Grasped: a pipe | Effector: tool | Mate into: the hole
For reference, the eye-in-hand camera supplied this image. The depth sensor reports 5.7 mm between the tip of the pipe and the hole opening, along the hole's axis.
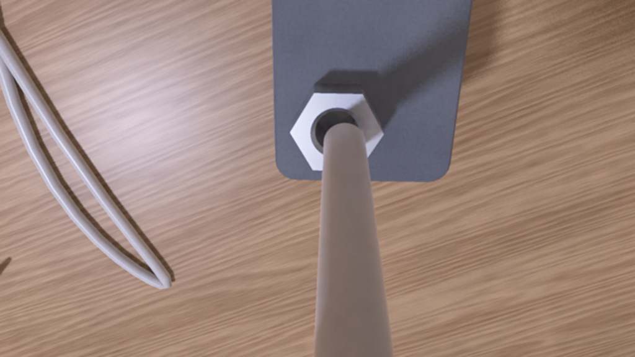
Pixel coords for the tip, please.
[344, 142]

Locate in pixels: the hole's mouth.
[336, 133]

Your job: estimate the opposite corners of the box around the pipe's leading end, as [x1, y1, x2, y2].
[323, 123, 365, 161]

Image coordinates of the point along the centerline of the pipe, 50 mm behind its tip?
[348, 238]

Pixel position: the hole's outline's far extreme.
[339, 153]

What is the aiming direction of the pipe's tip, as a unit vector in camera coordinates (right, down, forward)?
[0.02, -0.46, 0.89]

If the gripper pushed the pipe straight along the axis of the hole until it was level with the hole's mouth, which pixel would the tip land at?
[343, 135]

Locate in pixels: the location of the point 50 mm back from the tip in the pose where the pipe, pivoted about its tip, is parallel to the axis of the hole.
[354, 229]

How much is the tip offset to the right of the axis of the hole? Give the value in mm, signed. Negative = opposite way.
1.9

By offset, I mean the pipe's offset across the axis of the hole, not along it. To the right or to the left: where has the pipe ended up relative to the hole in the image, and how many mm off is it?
To the right, 1.9 mm

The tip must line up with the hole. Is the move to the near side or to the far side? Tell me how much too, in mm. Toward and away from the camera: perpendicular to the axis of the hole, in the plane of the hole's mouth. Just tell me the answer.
near side, 1.0 mm

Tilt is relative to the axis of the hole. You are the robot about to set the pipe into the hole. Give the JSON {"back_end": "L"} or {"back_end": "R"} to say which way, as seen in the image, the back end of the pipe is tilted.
{"back_end": "L"}

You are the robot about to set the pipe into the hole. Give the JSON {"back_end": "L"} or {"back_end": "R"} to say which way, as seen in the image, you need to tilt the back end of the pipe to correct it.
{"back_end": "R"}

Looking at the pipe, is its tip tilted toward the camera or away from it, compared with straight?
toward

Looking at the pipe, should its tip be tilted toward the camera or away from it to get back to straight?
away
